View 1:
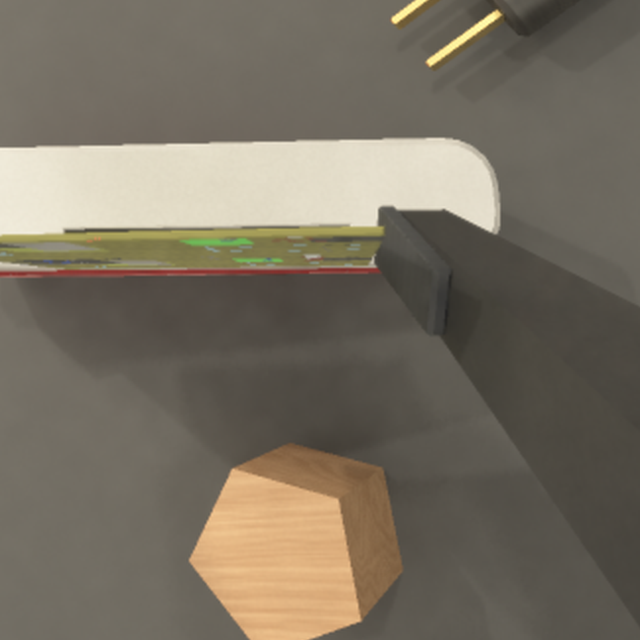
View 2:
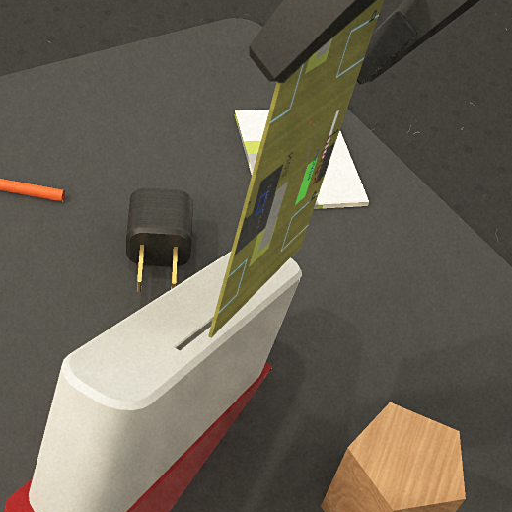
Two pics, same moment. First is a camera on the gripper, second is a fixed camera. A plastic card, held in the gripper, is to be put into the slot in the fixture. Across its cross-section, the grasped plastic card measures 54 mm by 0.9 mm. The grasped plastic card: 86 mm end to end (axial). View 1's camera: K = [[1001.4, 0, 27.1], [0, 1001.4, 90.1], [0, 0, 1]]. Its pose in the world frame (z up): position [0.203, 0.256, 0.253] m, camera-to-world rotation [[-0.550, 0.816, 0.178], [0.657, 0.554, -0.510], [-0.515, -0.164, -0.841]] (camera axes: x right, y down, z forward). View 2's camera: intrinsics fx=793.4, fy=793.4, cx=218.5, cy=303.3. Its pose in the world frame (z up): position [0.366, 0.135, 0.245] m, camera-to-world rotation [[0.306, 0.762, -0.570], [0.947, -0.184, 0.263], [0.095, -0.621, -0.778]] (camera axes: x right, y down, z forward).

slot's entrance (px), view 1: (205, 231)
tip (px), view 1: (210, 265)
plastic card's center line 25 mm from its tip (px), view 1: (190, 259)
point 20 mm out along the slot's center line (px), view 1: (210, 224)
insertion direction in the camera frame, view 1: [0.13, 0.19, 0.97]
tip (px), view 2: (258, 288)
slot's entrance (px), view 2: (224, 312)
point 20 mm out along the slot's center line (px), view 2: (246, 252)
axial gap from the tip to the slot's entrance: 11.8 mm
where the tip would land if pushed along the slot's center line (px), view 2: (244, 323)
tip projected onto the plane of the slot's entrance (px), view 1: (207, 266)

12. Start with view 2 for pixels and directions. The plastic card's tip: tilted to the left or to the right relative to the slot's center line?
right

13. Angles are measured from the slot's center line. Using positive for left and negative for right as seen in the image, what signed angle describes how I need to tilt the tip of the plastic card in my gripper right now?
3°

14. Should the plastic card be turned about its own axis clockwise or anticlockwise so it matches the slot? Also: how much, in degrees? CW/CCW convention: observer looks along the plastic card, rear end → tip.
0°

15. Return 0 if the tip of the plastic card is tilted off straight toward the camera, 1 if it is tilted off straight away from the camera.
1

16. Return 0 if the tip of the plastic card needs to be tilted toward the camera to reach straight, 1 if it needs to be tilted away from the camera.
0

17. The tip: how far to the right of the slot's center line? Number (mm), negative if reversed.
6.6

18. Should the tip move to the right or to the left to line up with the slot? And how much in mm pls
6.6 mm left

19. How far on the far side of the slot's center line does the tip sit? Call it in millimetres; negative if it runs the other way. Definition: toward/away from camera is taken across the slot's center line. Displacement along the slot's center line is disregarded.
-1.7
